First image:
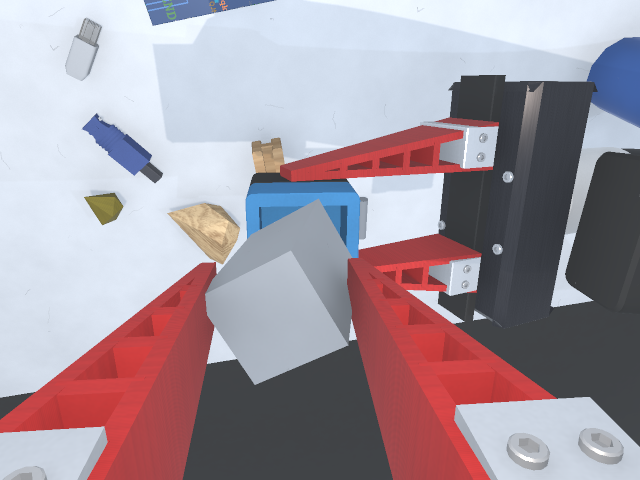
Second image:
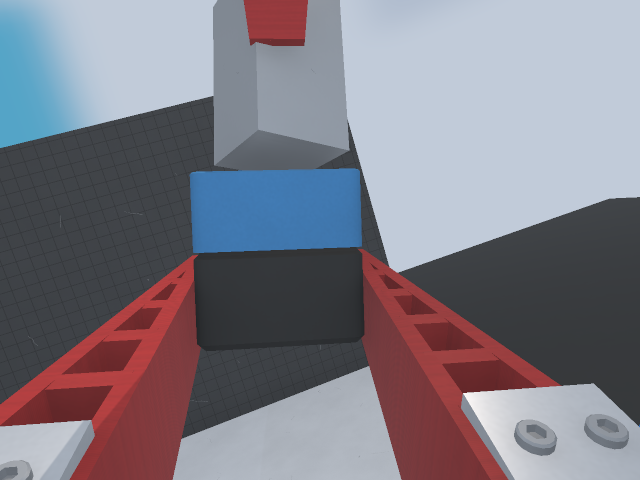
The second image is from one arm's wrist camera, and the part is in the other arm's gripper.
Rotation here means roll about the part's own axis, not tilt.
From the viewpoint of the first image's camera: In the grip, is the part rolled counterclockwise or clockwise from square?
Counterclockwise
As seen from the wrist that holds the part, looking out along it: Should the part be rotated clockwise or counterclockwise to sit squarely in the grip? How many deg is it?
30° clockwise
